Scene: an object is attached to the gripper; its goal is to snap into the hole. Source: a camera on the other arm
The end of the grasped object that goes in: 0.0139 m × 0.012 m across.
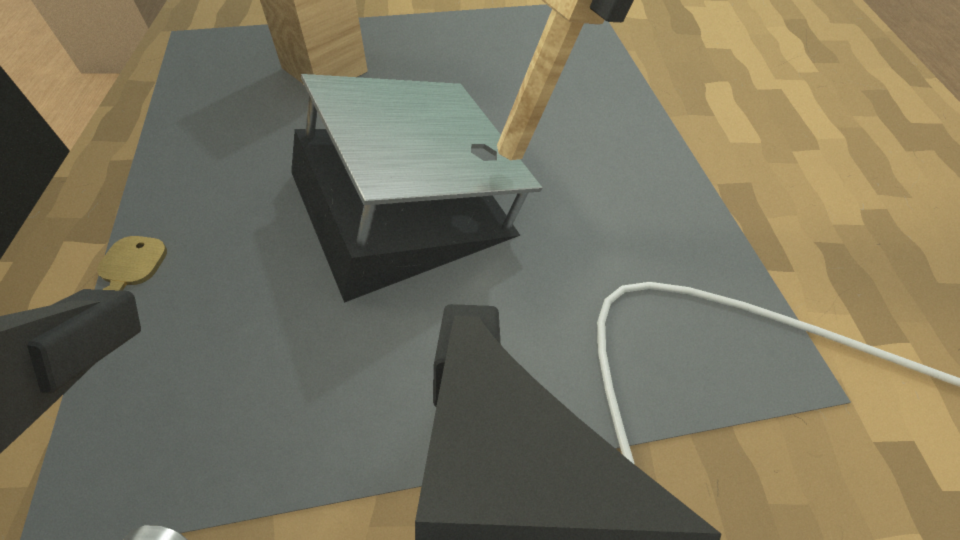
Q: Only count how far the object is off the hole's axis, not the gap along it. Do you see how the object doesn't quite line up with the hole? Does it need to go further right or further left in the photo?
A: It needs to go further left.
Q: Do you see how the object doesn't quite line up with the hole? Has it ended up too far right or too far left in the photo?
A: It's ended up too far right.
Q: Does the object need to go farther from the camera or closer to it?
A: Farther from the camera, by 11.9 mm.
